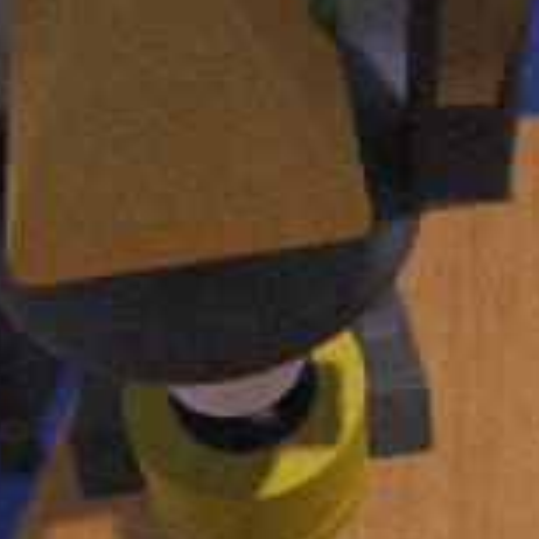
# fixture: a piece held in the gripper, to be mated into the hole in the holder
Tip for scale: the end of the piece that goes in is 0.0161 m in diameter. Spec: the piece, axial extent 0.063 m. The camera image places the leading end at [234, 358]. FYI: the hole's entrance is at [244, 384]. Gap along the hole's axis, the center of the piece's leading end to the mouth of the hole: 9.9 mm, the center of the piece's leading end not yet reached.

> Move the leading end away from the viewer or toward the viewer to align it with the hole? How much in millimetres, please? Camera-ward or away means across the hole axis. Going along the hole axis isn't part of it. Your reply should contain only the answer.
1.9 mm away
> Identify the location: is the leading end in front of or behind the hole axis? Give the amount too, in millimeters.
1.9 mm in front
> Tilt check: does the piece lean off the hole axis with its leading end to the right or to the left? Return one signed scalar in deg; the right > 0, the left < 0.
0
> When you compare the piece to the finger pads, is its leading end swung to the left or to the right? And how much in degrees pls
0°
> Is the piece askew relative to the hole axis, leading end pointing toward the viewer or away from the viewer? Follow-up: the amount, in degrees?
0°
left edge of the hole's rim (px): [174, 399]
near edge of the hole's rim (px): [256, 447]
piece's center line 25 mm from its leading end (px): [210, 230]
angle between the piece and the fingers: 0°
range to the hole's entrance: 15.5 cm
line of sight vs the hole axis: 28°
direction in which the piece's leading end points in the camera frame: [-0.01, 0.62, 0.79]
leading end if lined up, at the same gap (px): [236, 342]
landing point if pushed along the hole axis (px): [242, 399]
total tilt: 0°
